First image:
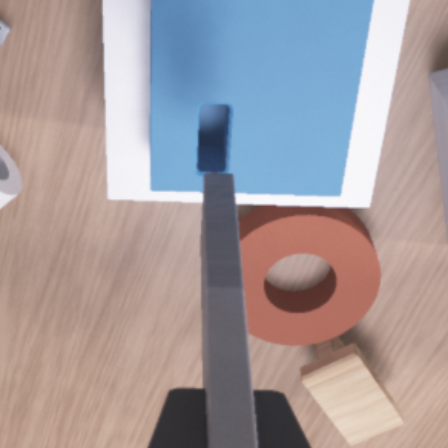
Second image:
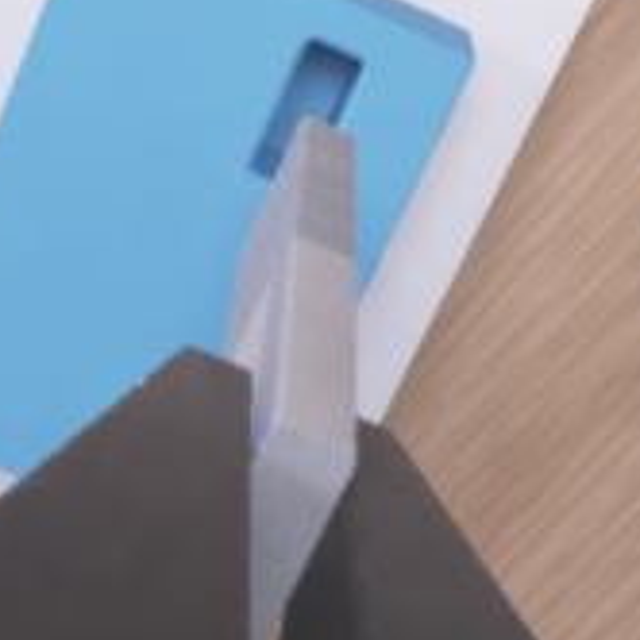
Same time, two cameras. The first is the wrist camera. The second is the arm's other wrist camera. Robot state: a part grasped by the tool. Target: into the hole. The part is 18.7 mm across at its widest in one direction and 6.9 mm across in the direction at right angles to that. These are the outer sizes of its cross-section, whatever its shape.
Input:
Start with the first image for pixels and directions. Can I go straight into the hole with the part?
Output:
Yes. It's lined up and straight, so guide it straight in.
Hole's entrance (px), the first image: (212, 140)
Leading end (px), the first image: (216, 208)
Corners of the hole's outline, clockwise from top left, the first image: (199, 104), (230, 105), (225, 174), (196, 173)
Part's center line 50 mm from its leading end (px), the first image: (223, 346)
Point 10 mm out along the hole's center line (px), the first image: (213, 157)
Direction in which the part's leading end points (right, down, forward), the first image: [0.01, -0.60, 0.80]
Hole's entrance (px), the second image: (306, 119)
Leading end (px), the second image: (298, 198)
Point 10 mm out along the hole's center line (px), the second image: (305, 139)
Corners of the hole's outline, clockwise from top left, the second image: (309, 38), (366, 64), (304, 198), (248, 173)
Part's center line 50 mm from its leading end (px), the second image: (283, 354)
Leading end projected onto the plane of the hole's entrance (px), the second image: (305, 118)
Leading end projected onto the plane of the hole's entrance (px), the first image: (213, 140)
